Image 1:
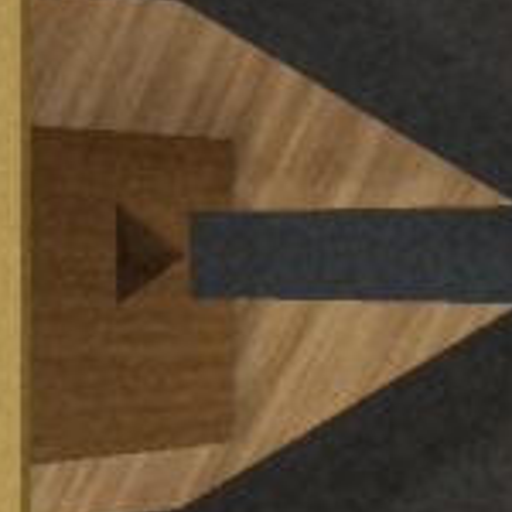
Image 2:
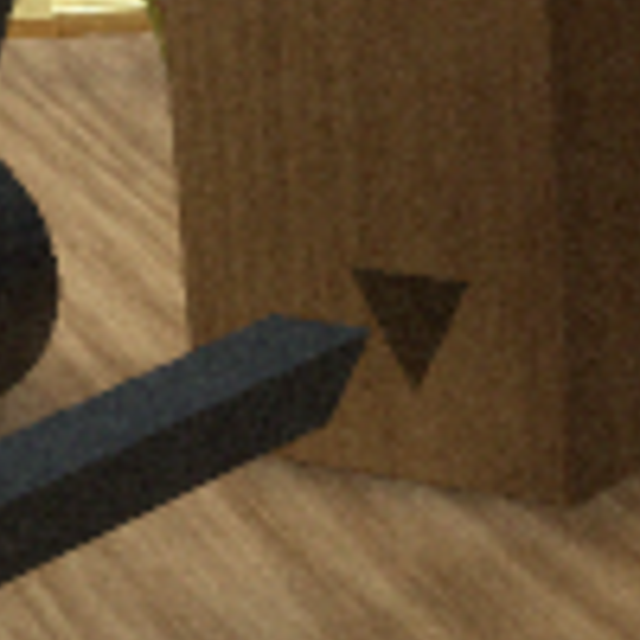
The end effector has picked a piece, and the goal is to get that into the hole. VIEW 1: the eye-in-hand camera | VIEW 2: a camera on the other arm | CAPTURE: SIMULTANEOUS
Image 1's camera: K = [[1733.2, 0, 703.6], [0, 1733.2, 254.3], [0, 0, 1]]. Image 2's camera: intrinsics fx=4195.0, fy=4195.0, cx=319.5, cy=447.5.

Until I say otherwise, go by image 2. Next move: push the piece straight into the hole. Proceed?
Yes. It's lined up and straight, so guide it straight in.
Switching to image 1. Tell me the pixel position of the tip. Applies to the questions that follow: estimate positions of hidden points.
(209, 254)
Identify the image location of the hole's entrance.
(141, 254)
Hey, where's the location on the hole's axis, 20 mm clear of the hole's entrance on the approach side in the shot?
(265, 254)
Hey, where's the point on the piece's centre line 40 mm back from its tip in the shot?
(492, 254)
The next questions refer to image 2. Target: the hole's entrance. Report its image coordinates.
(410, 314)
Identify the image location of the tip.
(324, 355)
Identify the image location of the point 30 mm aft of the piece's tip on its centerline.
(72, 475)
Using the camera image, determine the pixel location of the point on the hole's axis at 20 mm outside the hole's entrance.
(255, 388)
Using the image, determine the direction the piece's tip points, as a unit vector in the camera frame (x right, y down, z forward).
[0.58, -0.29, 0.76]
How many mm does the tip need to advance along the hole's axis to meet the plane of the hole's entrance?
11.2 mm
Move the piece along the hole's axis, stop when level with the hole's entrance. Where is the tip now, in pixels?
(410, 315)
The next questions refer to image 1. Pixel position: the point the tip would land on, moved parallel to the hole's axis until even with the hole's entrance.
(141, 254)
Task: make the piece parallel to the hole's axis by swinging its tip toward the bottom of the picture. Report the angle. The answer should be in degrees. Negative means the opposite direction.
0
